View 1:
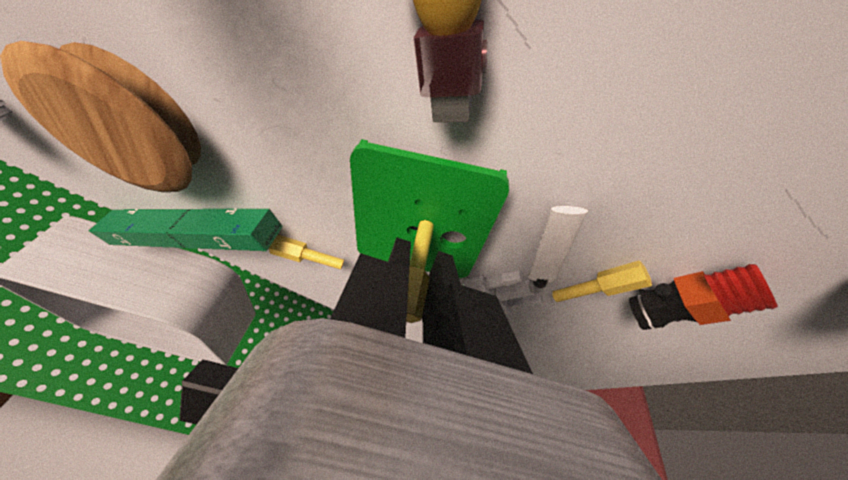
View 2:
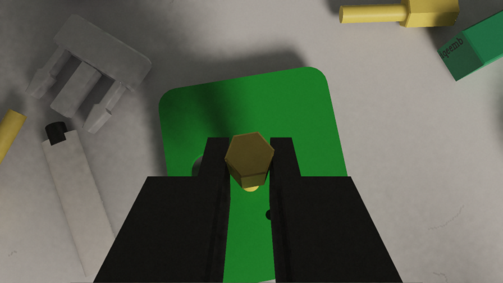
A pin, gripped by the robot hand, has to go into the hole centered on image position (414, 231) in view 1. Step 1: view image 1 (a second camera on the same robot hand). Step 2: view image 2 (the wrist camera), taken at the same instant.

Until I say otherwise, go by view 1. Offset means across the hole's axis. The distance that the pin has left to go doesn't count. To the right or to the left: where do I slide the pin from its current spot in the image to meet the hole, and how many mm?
To the left, 5.3 mm
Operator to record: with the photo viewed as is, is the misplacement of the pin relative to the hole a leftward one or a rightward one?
Rightward
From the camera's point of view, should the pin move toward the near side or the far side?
Toward the far side.
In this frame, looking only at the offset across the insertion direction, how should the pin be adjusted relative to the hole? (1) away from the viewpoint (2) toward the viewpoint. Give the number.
1
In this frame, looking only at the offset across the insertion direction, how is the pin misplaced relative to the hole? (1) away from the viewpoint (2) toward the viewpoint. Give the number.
2
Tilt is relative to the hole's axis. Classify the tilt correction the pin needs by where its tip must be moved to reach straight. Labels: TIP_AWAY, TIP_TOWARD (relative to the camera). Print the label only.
TIP_AWAY
